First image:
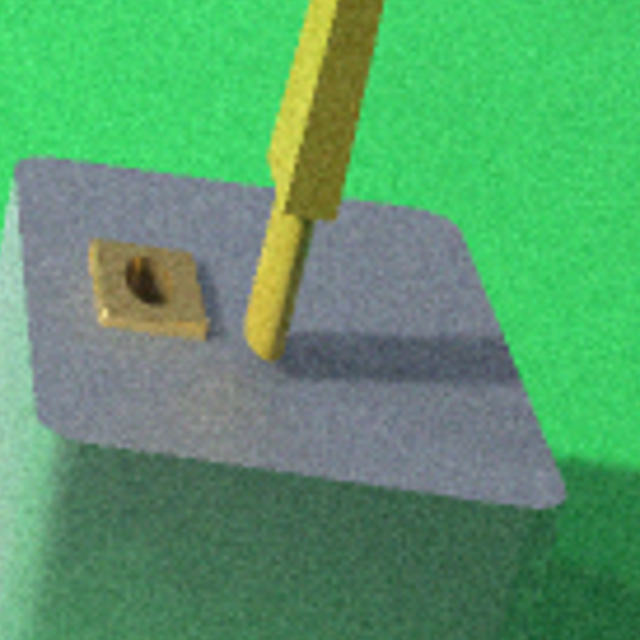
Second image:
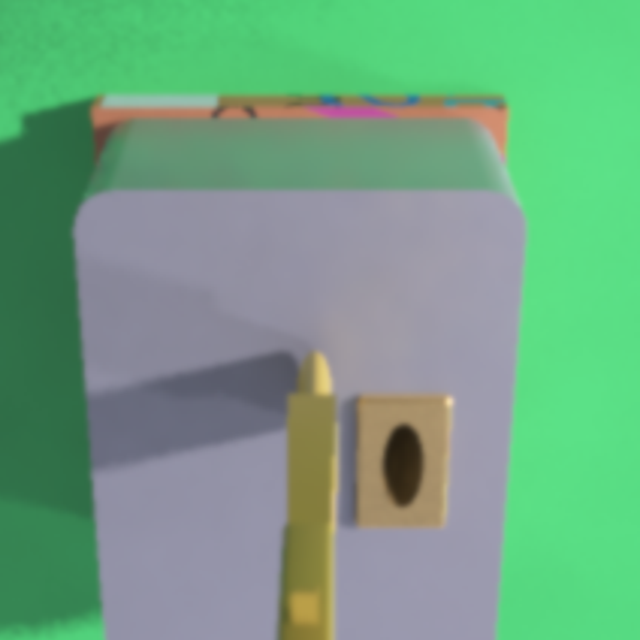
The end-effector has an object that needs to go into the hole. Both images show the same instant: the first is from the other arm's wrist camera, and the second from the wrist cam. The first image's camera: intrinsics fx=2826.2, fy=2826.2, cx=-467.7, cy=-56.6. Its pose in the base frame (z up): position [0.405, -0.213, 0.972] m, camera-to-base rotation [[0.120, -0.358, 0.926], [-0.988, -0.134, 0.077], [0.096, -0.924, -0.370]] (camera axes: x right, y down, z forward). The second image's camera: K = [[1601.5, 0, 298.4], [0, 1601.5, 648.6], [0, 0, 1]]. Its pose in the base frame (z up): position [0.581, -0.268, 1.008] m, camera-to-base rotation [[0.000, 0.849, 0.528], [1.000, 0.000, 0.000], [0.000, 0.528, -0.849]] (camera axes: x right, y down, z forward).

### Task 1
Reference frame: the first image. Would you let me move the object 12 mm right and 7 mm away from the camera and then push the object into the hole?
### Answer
Not yet. That move goes the wrong way. Move the object 12 mm left and 7 mm away from the camera. Then push it straight in.
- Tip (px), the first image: (263, 337)
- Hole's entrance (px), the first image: (149, 280)
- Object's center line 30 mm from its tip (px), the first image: (334, 53)
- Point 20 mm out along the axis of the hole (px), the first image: (186, 96)
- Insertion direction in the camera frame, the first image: [-0.10, 0.92, 0.37]
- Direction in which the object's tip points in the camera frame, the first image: [-0.11, 0.91, 0.39]
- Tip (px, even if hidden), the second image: (314, 390)
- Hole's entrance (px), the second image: (402, 466)
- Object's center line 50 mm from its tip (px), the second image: (307, 617)
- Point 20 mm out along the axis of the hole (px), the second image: (413, 551)
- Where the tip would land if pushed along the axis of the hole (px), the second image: (313, 388)
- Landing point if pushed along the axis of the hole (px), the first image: (263, 341)
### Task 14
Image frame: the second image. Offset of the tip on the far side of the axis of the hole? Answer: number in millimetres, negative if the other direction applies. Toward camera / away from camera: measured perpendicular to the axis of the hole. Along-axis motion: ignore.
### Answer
-10
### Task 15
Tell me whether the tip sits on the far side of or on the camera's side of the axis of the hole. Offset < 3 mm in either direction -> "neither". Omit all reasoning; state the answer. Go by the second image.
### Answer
Camera's side
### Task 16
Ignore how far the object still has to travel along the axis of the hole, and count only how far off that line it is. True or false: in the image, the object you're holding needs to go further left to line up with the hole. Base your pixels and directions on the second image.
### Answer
False
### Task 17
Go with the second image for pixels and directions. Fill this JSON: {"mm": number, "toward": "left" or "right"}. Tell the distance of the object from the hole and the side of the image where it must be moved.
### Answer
{"mm": 9, "toward": "right"}
